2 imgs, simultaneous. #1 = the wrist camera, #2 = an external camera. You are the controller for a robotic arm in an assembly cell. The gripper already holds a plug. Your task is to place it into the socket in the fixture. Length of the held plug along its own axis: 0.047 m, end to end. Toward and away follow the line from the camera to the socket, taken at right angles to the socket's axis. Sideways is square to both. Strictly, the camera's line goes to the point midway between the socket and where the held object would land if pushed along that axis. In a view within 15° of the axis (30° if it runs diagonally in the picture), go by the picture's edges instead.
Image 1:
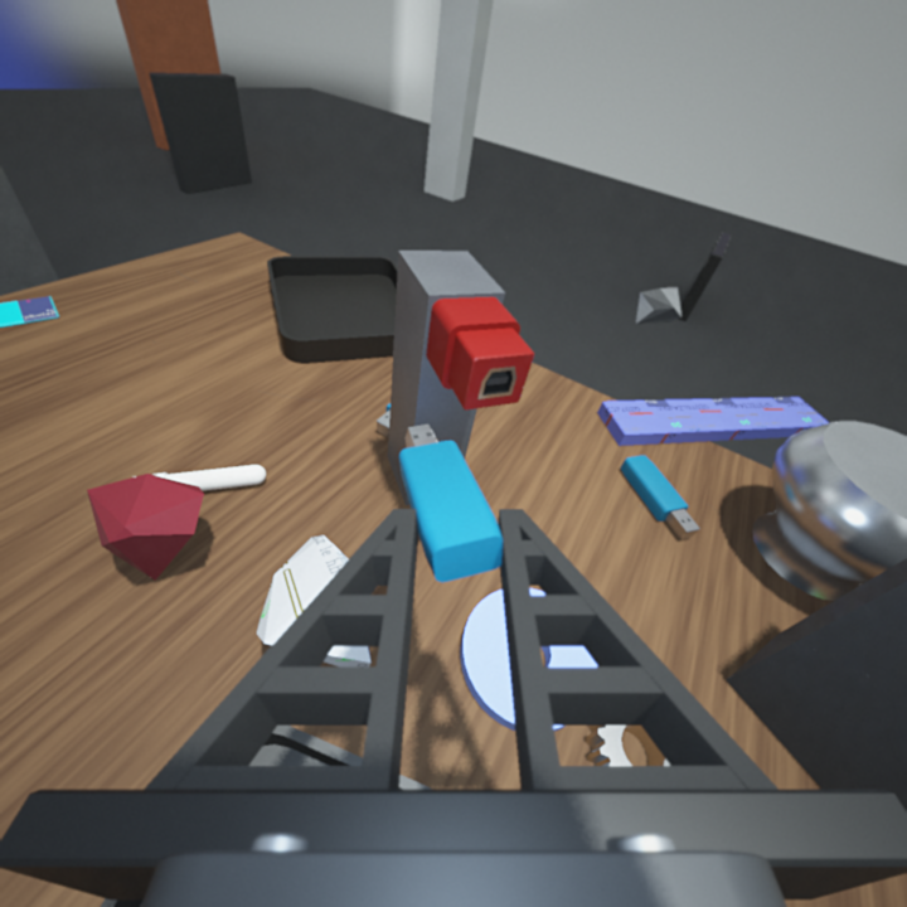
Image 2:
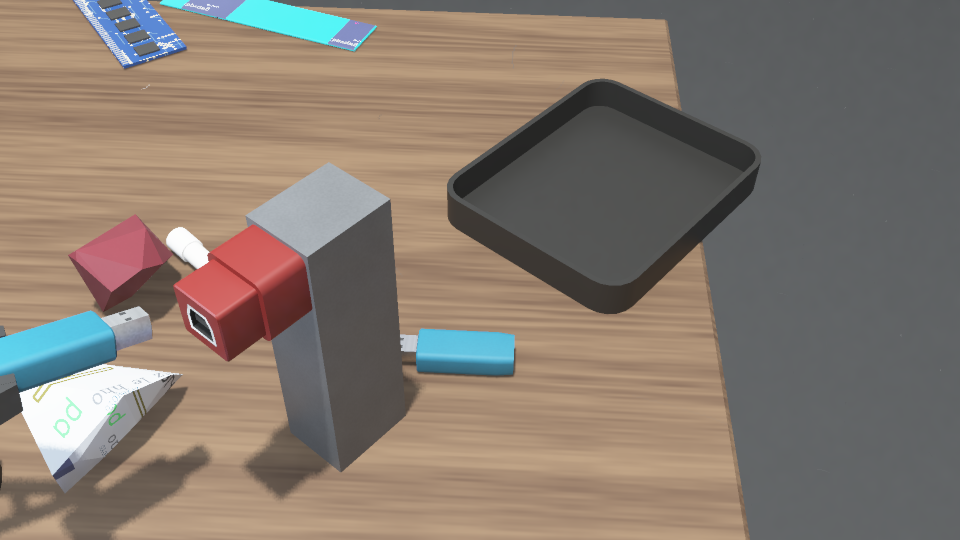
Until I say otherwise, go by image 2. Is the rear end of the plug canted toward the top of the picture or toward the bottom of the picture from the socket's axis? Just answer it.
Up
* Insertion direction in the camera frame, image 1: [-0.36, -0.70, 0.62]
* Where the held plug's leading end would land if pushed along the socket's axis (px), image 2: [156, 313]
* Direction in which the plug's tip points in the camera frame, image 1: [-0.26, -0.52, 0.81]
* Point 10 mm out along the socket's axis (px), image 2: [169, 345]
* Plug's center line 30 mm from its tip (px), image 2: [38, 356]
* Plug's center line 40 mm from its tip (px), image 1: [458, 533]
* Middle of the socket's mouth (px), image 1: [498, 382]
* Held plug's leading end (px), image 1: [419, 436]
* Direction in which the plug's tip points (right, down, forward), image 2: [0.72, -0.27, 0.64]

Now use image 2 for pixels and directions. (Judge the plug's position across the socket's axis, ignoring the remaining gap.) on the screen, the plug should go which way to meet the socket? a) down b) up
a

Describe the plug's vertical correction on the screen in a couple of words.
Move it down
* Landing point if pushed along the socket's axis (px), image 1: [415, 427]
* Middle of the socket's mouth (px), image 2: [200, 324]
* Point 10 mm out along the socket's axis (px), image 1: [514, 405]

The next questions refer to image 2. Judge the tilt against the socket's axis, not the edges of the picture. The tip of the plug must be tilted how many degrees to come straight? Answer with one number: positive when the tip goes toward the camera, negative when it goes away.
+6.0°

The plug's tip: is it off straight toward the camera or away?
Away, by 6.0°.

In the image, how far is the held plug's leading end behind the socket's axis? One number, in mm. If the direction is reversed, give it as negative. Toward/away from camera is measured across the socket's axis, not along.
+25
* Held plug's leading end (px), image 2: [145, 321]

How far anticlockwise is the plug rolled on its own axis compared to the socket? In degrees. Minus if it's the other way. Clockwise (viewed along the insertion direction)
+7.1

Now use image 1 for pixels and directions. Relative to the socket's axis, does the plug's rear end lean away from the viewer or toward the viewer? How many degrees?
Toward, 16.2°

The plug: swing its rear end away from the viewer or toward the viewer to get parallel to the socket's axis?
Away
